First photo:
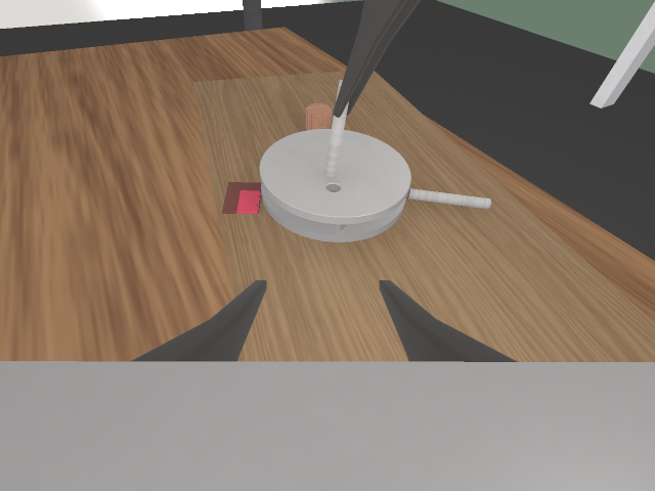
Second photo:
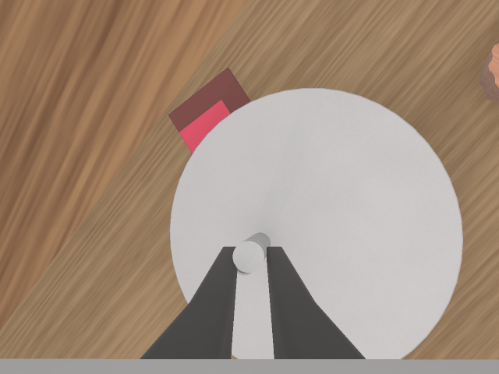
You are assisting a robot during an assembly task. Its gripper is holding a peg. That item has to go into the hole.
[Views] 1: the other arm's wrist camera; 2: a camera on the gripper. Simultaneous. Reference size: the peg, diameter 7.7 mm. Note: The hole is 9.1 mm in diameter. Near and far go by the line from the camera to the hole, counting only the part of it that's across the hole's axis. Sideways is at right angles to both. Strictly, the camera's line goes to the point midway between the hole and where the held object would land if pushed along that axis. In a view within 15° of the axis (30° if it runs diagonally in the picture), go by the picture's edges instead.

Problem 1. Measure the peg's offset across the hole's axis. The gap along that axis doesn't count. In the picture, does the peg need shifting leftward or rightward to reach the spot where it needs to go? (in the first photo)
It needs shifting rightward.
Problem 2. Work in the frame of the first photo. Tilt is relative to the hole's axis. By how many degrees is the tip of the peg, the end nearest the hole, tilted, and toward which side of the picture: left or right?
4° to the left
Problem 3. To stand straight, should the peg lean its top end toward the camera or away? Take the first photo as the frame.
toward
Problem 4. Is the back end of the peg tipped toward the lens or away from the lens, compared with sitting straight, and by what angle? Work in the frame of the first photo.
Away from the lens, 13°
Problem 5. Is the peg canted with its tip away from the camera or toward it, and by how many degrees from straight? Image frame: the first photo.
Tip toward the camera, 13°
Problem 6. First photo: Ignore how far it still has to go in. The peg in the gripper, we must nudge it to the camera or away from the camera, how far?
To the camera, 9.9 mm.
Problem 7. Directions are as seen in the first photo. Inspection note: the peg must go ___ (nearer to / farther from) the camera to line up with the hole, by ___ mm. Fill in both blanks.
Nearer to, 9.9 mm
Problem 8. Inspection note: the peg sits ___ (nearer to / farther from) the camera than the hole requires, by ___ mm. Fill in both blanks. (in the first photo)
Farther from, 9.9 mm
